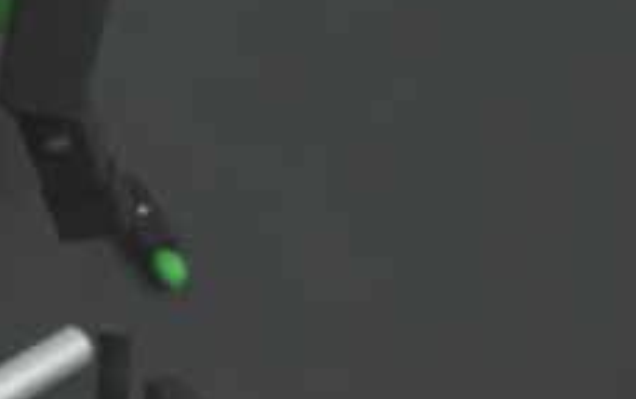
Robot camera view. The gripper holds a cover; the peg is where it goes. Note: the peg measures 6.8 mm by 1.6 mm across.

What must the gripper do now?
Swing the cover's top 15 deg right and 7 deg farther from the camera, pivoting on its lower end. Twist it 6 deg counterclockwise, as seen from its top. Move the cover 3.9 mm right and 3.9 mm farther from the camera. Then slide it straight on.
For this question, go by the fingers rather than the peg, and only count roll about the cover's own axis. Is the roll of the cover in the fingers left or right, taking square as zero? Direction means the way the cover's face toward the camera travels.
Left
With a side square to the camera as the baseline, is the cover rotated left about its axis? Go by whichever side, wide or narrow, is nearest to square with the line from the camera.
Yes
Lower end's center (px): (96, 225)
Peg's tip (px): (113, 330)
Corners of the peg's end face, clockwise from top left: (97, 326), (130, 328), (130, 333), (97, 332)
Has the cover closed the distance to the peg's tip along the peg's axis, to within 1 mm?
No
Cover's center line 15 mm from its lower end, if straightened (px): (97, 158)
